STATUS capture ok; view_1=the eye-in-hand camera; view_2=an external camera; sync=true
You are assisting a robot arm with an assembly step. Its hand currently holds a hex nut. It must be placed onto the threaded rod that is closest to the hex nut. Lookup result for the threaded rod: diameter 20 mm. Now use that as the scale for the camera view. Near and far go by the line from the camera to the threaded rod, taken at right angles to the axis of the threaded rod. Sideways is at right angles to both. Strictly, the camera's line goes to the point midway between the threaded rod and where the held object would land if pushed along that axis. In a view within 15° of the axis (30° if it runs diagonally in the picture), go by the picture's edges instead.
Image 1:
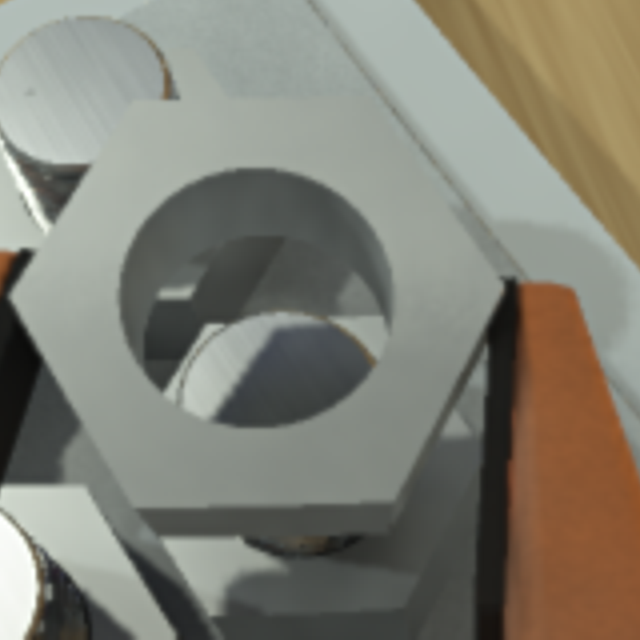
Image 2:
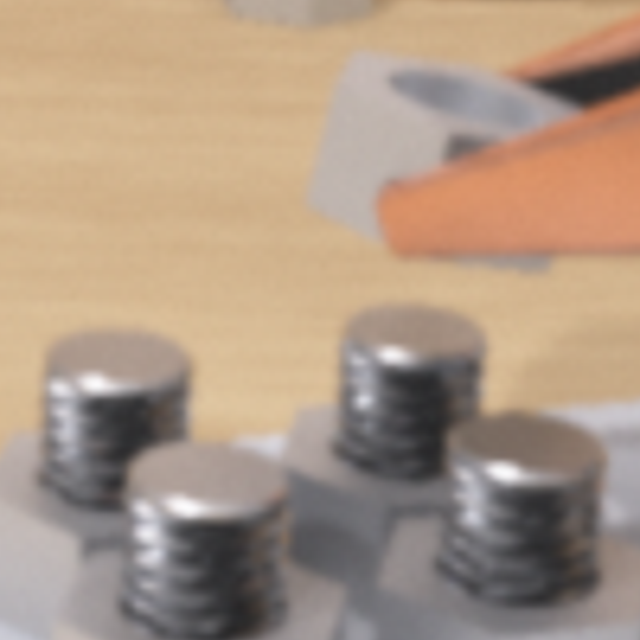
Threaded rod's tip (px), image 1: [279, 400]
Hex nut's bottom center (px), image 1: [266, 350]
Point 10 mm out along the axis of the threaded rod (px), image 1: [266, 358]
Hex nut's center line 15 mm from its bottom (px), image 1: [257, 302]
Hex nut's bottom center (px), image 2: [434, 220]
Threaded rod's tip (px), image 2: [414, 329]
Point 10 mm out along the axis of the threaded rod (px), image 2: [419, 258]
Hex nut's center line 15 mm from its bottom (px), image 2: [461, 113]
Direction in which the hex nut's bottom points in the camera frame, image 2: [-0.21, 0.94, 0.25]
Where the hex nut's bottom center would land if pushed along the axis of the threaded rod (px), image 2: [426, 329]
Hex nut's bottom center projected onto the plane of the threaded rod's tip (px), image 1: [286, 415]
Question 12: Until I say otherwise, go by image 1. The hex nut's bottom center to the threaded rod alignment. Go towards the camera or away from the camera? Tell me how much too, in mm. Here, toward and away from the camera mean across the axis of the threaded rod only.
Away, 1.6 mm
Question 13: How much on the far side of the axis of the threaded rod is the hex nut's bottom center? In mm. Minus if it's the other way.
-1.6
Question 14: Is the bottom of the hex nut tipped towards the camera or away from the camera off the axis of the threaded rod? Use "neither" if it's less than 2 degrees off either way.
Away
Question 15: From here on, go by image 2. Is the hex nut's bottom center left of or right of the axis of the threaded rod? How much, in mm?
Right, 1.5 mm
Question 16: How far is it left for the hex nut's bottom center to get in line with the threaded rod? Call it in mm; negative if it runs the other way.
1.5
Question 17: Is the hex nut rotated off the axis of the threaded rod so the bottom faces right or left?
Left
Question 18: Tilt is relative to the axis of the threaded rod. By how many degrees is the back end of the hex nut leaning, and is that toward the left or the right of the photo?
10°, toward the right.
